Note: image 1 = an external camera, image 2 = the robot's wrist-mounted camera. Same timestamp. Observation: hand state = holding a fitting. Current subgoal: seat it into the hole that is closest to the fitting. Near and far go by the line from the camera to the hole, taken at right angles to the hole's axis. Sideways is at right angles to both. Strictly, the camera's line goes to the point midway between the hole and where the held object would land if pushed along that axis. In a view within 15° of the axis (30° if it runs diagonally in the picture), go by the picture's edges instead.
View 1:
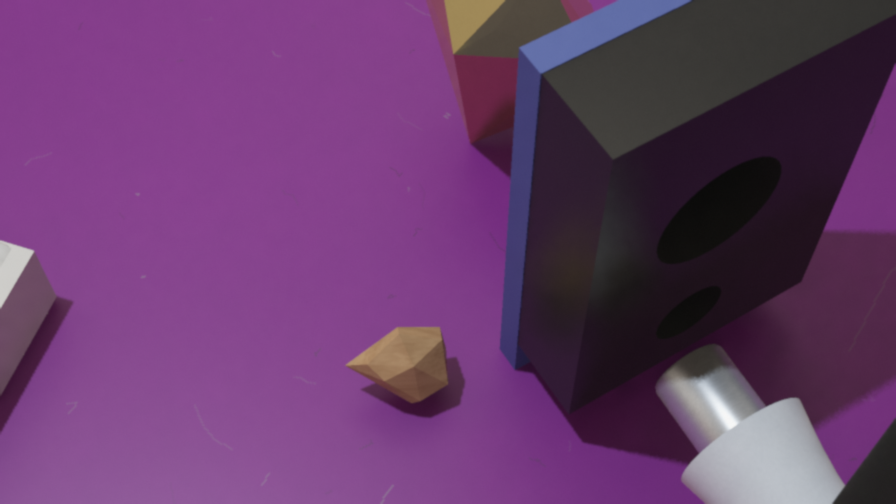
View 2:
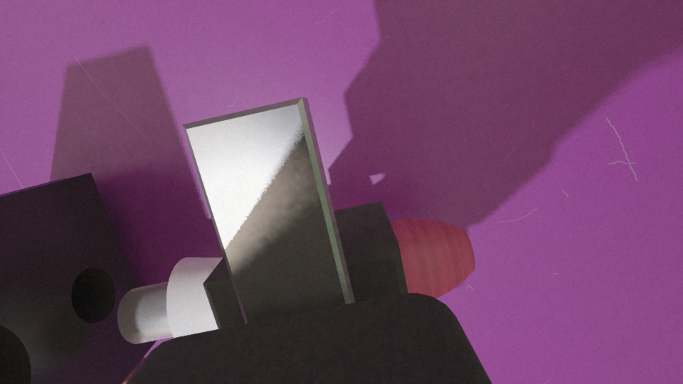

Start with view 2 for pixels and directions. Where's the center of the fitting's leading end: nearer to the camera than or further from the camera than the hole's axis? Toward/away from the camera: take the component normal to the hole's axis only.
further

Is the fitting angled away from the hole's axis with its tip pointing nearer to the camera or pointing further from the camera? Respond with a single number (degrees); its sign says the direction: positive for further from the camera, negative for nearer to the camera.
-2

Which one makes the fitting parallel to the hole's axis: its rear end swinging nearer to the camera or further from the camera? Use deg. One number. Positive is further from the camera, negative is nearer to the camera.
-2

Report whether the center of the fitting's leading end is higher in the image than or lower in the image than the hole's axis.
lower

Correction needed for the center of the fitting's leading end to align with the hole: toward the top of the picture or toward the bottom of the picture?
up
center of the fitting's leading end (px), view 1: [687, 367]
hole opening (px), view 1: [688, 312]
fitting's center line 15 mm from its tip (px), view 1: [732, 429]
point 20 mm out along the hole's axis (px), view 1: [749, 388]
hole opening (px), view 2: [95, 294]
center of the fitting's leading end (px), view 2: [135, 315]
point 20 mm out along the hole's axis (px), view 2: [158, 280]
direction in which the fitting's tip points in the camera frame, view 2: [-0.98, 0.21, 0.05]
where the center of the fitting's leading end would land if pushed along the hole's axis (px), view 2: [102, 322]
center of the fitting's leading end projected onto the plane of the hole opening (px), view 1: [655, 328]

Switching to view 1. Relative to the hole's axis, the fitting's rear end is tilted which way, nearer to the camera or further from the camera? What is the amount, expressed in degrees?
further, 1°
